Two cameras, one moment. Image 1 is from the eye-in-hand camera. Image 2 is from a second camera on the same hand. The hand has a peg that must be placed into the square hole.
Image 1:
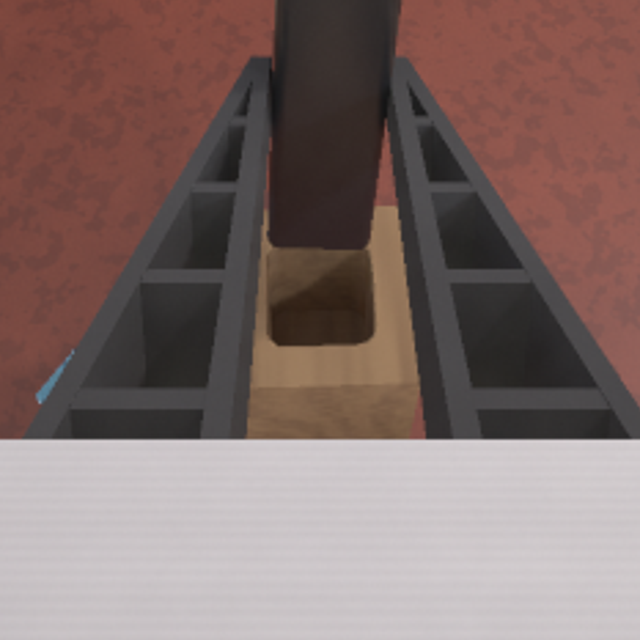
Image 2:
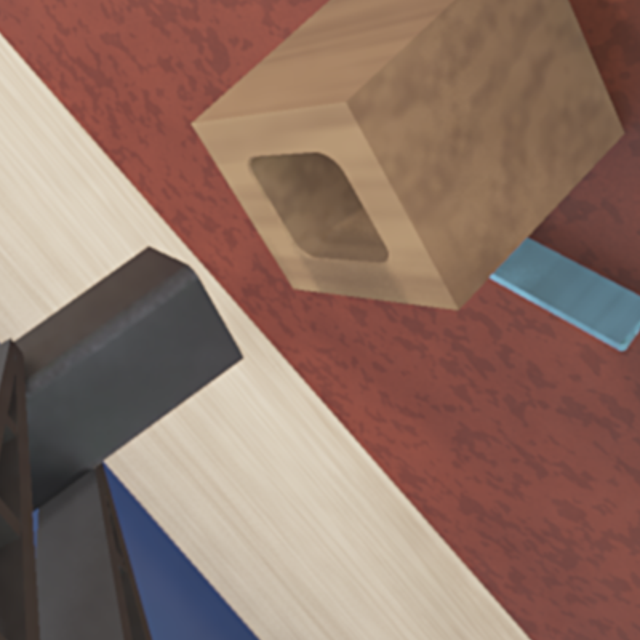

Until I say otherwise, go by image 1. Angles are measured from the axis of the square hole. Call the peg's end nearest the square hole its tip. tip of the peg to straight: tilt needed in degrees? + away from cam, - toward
+11°
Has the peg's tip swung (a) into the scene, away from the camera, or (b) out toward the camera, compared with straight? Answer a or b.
b
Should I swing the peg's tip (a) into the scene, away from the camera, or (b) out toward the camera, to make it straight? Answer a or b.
a
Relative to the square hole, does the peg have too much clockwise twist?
Yes.
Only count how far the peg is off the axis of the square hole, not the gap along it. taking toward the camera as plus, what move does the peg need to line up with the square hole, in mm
+5.6 mm
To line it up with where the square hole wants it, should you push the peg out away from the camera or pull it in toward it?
Pull in
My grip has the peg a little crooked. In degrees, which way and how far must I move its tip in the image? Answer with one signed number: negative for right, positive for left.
-3°
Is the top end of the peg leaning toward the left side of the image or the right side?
Right side
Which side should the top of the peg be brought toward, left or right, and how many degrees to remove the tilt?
Left, 3°
